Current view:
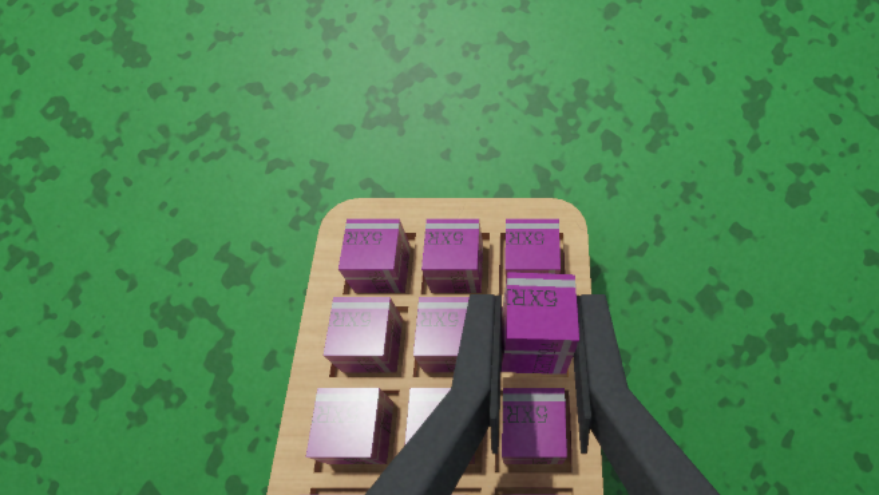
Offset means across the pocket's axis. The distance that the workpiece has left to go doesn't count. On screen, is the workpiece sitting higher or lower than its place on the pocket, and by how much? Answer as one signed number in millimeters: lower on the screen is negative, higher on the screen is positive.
-6.9 mm

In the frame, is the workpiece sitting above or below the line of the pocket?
Below

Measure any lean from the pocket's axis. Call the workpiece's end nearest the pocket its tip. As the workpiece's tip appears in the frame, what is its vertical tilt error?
Tip tilted down

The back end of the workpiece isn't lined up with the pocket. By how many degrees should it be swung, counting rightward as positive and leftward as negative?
-5.2°

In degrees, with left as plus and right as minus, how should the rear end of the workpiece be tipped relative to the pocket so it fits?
+5.2°
